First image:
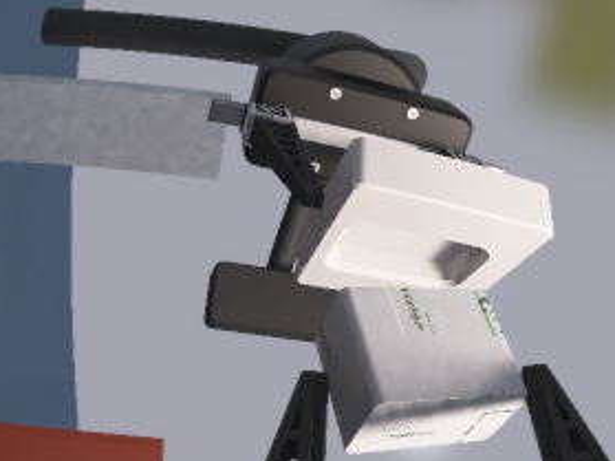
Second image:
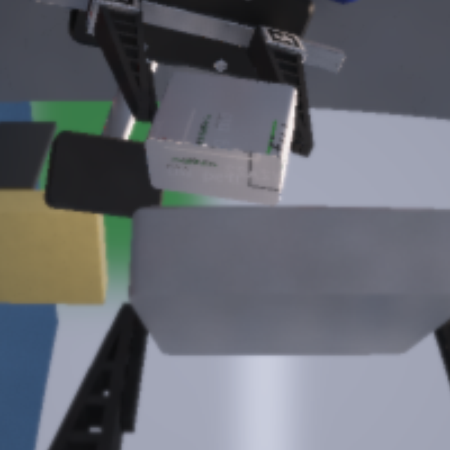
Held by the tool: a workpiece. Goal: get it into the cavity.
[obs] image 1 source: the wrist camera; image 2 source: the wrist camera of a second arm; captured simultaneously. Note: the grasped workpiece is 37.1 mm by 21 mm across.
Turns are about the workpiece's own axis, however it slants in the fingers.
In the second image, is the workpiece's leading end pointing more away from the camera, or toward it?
toward

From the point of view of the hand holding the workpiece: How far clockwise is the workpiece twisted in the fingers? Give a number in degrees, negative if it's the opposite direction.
22
